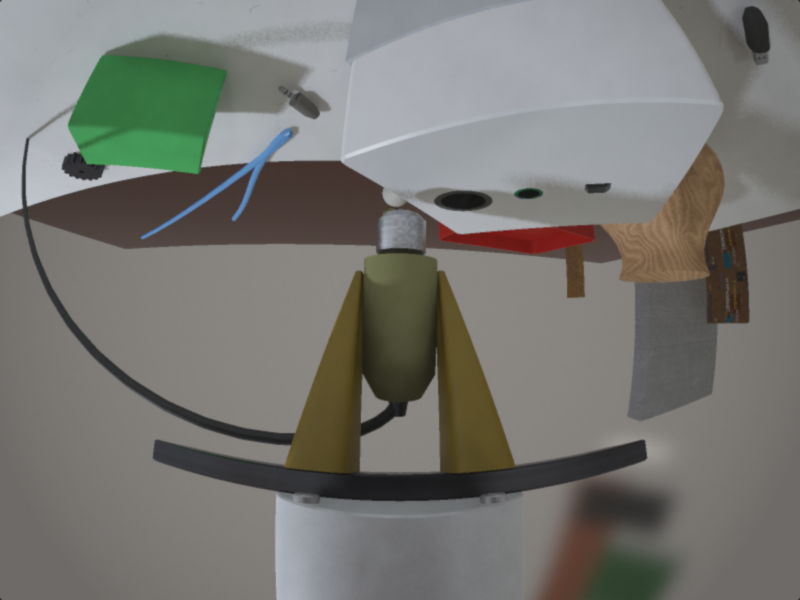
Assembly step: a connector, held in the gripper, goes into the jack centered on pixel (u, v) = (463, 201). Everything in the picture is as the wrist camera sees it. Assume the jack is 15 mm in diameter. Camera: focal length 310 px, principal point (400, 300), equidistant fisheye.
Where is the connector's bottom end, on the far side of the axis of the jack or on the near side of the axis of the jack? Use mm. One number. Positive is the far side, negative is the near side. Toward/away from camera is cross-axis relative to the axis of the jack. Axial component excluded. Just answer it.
-7.7

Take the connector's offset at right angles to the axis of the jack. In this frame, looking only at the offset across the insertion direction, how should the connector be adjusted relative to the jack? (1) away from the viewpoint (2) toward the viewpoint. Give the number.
1
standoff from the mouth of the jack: 7.4 mm
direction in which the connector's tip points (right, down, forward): [0.02, -1.00, 0.05]
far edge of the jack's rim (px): (461, 209)
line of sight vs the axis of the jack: 69°
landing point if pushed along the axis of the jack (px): (402, 192)
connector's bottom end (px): (401, 215)
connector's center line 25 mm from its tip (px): (400, 297)
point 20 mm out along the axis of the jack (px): (464, 260)
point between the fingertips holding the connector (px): (399, 280)
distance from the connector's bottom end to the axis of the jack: 20.9 mm
